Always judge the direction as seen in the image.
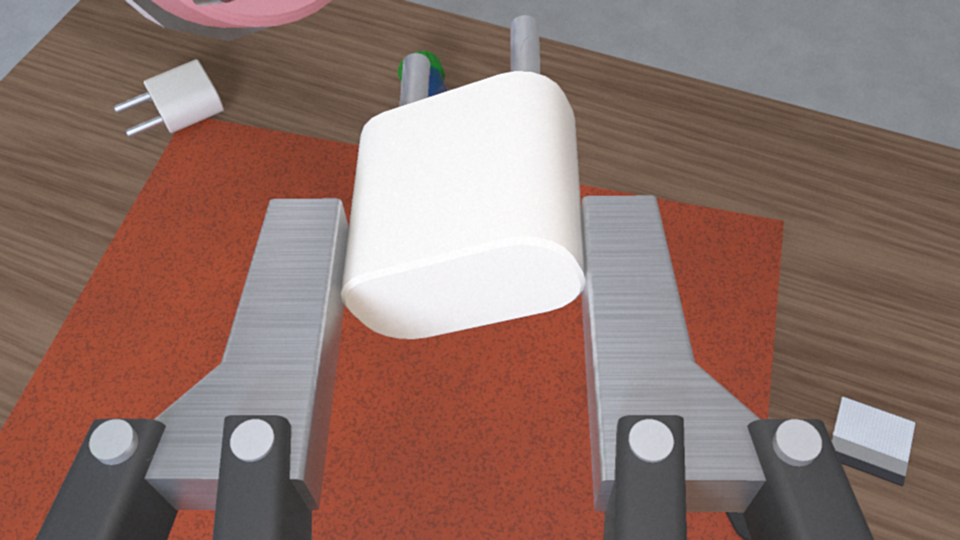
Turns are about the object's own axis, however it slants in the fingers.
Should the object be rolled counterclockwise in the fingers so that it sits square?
no

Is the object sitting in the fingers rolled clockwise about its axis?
no
